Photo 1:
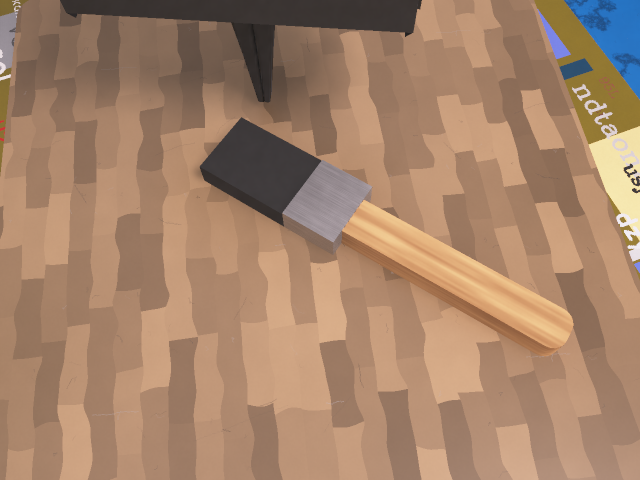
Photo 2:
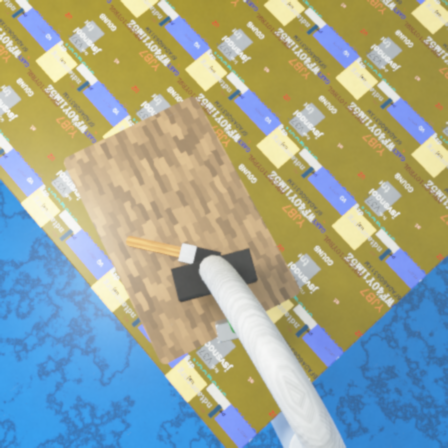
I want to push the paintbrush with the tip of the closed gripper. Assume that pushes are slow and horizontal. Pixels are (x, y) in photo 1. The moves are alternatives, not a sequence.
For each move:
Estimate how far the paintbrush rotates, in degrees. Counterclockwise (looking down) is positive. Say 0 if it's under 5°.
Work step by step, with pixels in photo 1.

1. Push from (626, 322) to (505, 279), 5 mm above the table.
Center of mass: (359, 225)
Looking along the push, its line passes 1 mm left of the center of mass.
That leaves almost no lever to turn it.
Answer: 0

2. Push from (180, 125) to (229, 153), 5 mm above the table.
Center of mass: (359, 225)
The line of the push goes through the center of mass.
That leaves almost no lever to turn it.
Answer: 0

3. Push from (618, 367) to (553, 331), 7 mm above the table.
Center of mass: (359, 225)
The line of the push goes through the center of mass.
That leaves almost no lever to turn it.
Answer: 0

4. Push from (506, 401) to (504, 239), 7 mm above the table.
Center of mass: (359, 225)
Looking along the push, its line passes 62 mm right of the center of mass.
Pushing on the right turns it counterclockwise.
Answer: 23

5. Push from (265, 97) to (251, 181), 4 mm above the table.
Center of mass: (359, 225)
Looking along the push, its line passes 50 mm right of the center of mass.
Pushing on the right turns it counterclockwise.
Answer: 15
